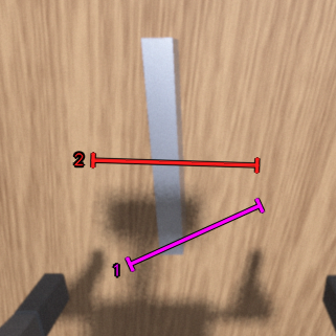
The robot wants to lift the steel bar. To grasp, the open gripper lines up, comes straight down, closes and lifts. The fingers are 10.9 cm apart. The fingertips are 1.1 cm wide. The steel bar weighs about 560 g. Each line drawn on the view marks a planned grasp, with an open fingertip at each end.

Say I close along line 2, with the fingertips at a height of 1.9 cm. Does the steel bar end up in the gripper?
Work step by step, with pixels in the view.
Open fingertips: (93, 160) and (257, 165)
Way in: clear.
The fingers overlap it by 1.2 cm from their tips.
Width at the pads: 1.7 cm
Once gripped, the pads press on it head-on.
Weight: about 560 g
Center of mass: (168, 154), 0.4 cm horizontally from the middle of where it's gripped
The pads can hold that.
Answer: Yes.
